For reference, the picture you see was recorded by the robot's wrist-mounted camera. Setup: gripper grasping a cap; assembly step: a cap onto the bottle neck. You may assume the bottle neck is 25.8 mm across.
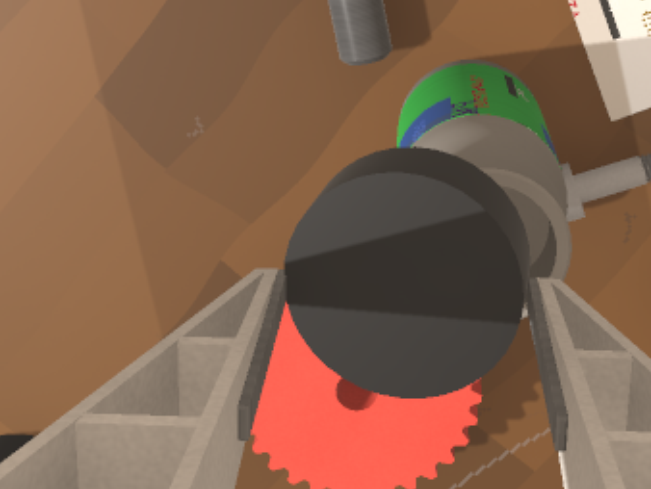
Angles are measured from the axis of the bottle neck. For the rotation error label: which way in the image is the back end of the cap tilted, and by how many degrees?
Left, 10°

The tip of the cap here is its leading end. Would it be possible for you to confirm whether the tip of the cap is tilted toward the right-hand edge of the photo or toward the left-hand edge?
It is tilted toward the right-hand edge.

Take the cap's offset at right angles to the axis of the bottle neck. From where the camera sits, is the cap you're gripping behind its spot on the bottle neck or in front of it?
In front

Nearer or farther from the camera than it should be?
nearer

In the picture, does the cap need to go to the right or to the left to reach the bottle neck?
It needs to go to the right.

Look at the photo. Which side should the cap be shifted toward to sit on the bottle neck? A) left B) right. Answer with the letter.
B

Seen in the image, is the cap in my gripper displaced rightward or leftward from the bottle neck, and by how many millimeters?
Leftward, 10.1 mm
